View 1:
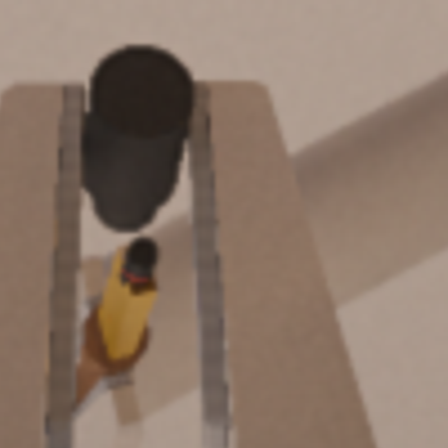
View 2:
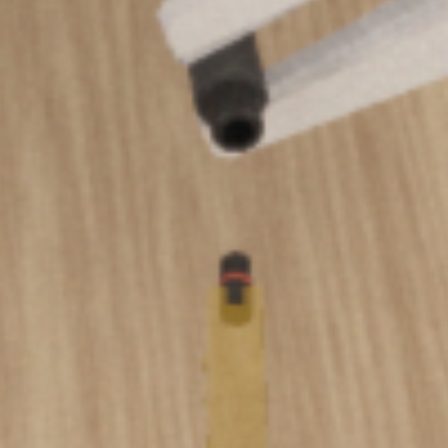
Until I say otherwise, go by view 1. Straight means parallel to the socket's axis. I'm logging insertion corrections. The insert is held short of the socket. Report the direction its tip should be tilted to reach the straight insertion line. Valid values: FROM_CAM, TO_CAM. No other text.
FROM_CAM

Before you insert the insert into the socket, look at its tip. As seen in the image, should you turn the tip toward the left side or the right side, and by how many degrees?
The left side, 3 degrees

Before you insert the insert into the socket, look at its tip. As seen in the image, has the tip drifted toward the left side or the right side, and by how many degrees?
The right side, 3 degrees

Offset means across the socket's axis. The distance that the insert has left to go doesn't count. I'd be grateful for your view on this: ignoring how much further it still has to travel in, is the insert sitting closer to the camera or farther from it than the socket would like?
farther

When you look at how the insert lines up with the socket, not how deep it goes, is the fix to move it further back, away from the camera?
No

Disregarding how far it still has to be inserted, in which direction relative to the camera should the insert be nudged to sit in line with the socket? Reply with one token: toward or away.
toward

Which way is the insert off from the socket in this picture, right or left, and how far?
Right, 3 mm

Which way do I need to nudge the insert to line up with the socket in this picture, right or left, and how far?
Left, 3 mm

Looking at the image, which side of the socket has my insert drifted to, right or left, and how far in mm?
Right, 3 mm
